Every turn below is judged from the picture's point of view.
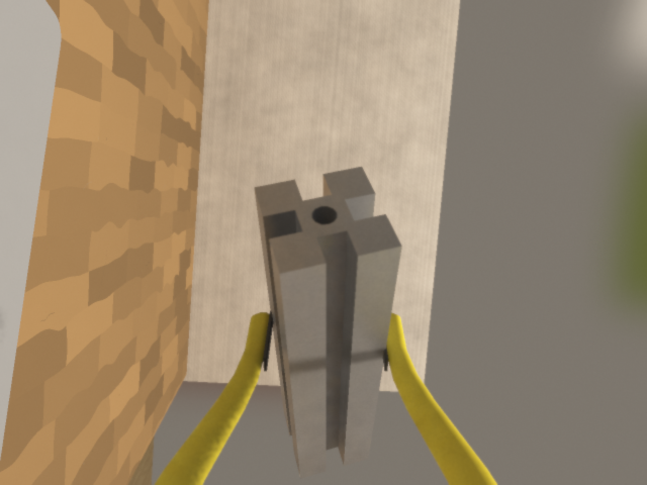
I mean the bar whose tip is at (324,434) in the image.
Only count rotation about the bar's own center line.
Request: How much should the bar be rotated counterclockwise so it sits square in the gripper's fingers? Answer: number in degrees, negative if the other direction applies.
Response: -16.2
